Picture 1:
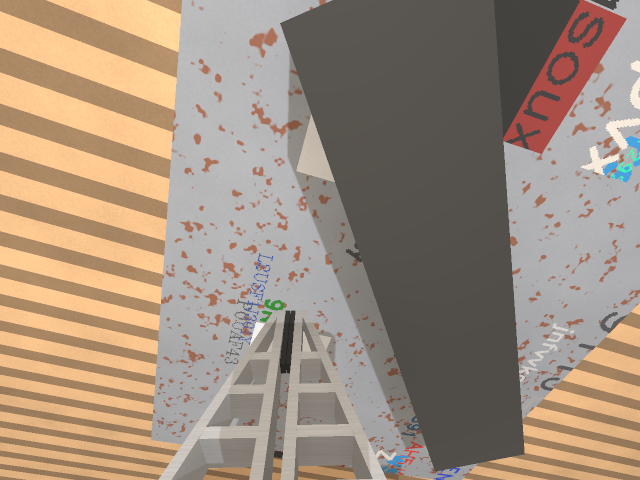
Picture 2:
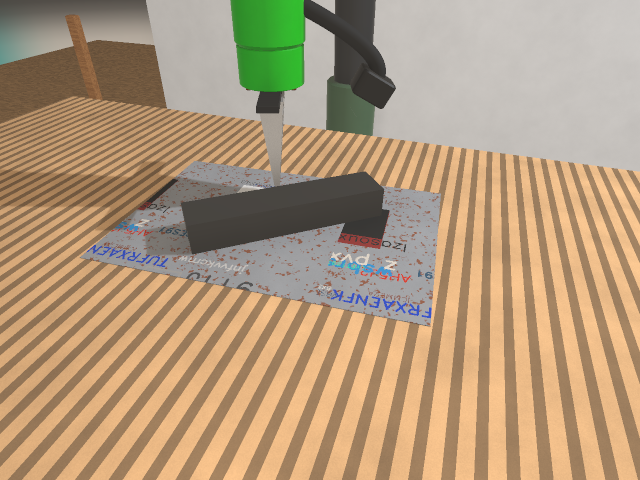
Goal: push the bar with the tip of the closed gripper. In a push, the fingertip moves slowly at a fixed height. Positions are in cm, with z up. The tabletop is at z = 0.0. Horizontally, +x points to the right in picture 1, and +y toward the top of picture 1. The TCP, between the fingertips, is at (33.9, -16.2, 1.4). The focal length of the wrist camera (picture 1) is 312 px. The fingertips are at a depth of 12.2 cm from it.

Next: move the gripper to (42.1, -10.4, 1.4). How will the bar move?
It slides, and turns clockwise by about 40° (seen from above).

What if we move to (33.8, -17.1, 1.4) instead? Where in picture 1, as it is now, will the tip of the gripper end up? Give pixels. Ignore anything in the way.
(288, 332)

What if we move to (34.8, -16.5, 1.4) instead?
(312, 322)

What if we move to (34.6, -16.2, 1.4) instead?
(308, 315)
